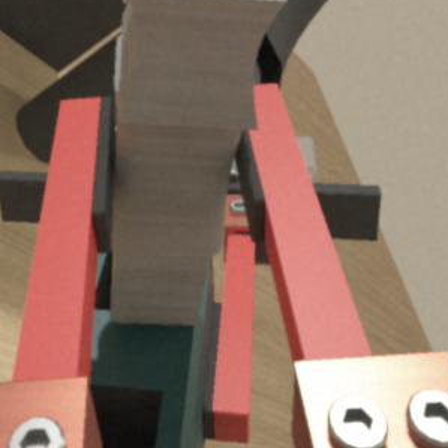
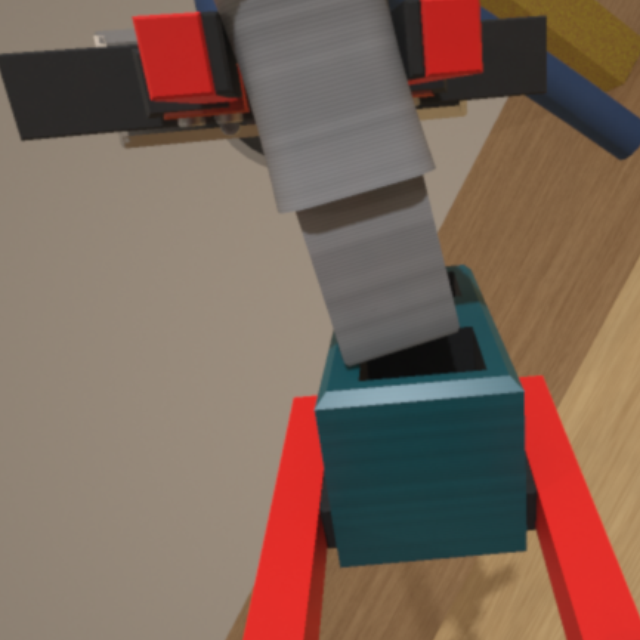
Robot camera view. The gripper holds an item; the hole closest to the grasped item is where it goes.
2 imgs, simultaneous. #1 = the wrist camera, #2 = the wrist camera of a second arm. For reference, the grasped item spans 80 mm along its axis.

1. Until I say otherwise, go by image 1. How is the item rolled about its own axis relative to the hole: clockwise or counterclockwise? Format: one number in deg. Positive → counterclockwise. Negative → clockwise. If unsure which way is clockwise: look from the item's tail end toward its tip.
10.0
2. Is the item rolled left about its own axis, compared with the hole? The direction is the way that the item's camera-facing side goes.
No
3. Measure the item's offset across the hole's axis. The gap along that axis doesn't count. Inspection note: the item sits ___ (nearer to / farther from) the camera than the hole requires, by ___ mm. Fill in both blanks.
Nearer to, 5.4 mm
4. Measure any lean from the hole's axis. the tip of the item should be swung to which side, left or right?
right
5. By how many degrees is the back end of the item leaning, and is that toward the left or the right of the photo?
9.1°, toward the right.
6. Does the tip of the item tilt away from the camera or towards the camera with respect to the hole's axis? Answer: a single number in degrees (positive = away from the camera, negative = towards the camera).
3.2
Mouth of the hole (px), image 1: (139, 278)
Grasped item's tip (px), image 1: (152, 289)
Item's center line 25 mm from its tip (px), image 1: (163, 207)
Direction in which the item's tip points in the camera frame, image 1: [-0.09, 0.83, 0.55]
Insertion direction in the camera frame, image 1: [0.08, 0.85, 0.52]
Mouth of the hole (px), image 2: (420, 351)
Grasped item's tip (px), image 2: (393, 332)
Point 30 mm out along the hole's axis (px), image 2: (403, 151)
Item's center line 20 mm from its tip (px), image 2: (359, 211)
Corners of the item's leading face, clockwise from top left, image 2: (338, 333), (432, 303), (457, 332), (348, 366)
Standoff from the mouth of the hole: 1.9 mm
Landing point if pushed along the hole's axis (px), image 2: (395, 343)
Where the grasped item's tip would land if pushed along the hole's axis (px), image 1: (153, 295)
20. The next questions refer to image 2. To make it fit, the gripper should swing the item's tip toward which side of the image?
Left
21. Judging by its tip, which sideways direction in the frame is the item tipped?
Right
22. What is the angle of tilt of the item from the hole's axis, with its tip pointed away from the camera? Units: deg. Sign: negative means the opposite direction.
-0.9
